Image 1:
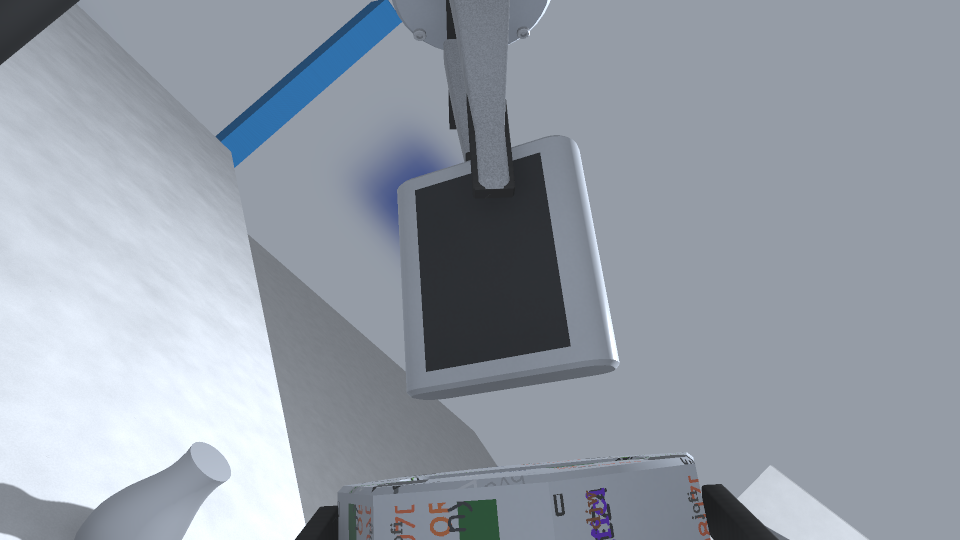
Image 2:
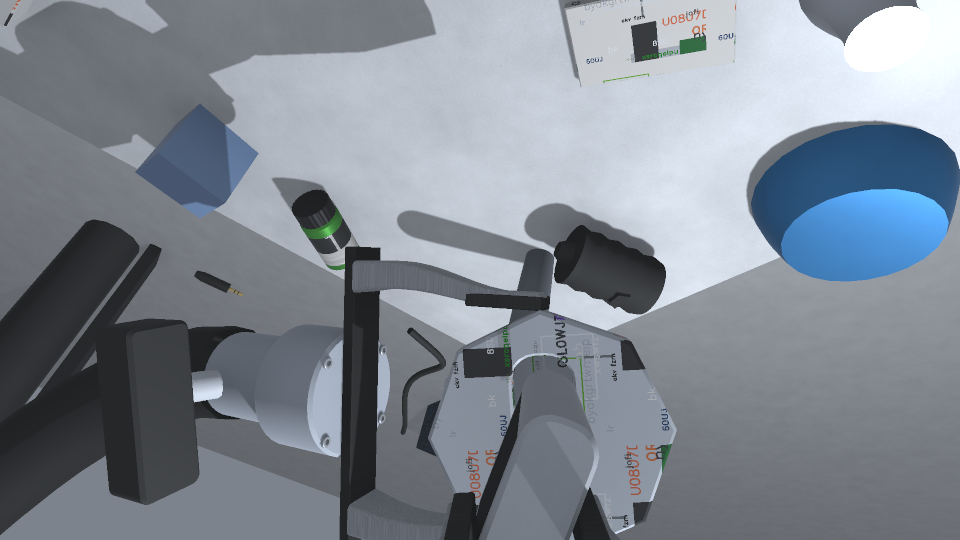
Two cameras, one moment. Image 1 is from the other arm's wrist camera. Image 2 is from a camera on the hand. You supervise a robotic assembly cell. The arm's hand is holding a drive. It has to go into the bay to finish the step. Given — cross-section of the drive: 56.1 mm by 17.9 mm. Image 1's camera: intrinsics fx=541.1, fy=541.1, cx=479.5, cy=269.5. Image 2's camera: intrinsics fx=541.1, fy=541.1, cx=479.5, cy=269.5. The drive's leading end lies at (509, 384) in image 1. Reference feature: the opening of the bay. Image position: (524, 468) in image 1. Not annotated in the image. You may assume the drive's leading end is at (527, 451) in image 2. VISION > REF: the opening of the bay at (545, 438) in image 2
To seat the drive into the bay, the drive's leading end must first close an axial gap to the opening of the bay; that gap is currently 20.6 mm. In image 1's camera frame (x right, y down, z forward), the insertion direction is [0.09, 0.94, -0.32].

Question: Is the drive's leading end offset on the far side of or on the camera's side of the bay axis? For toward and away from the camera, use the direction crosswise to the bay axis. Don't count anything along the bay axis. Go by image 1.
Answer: Camera's side

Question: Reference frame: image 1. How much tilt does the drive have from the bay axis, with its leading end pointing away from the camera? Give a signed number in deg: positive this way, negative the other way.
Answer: -2

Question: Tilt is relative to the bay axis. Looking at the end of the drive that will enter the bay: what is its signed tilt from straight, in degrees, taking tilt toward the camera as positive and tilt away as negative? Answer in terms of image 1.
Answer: 2°

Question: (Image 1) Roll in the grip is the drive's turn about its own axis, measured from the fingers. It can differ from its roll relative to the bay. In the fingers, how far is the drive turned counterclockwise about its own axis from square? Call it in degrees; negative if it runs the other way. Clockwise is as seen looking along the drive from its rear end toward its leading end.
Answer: -25

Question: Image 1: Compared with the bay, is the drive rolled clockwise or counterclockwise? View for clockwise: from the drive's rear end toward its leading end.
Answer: Clockwise

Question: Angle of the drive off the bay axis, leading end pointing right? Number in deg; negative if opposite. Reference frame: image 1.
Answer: 0
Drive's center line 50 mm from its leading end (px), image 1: (489, 210)
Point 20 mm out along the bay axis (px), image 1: (515, 388)
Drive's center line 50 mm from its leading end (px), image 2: (524, 516)
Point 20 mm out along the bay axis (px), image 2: (545, 456)
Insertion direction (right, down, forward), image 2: [0.13, 0.02, 0.99]
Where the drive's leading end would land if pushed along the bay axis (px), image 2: (529, 433)
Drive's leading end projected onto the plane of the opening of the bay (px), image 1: (518, 469)

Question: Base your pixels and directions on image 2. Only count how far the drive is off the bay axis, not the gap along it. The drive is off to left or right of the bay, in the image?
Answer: Left

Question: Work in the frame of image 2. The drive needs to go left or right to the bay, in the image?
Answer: Right
